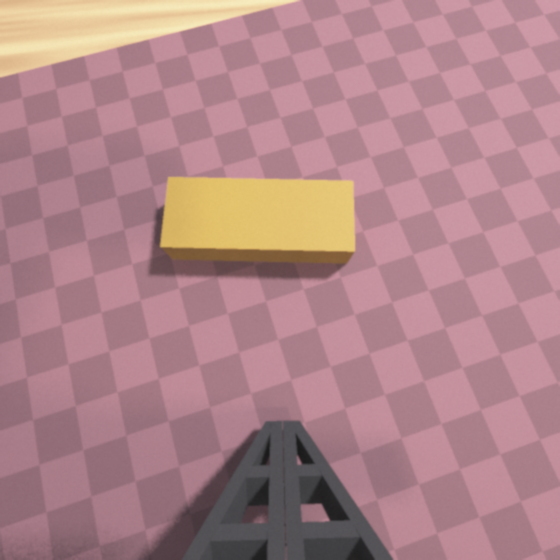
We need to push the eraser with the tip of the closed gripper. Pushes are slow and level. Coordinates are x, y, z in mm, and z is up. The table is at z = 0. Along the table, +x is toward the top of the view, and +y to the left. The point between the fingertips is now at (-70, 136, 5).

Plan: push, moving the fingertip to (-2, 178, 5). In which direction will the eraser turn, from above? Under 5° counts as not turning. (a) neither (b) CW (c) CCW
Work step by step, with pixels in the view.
The push goes from (282, 429) to (154, 204).
In the view, it goes mostly up.
The center of mass is at (260, 221).
The push's line passes left of the center of mass.
Pushing up, left of the center of mass, turns it clockwise.
Answer: b
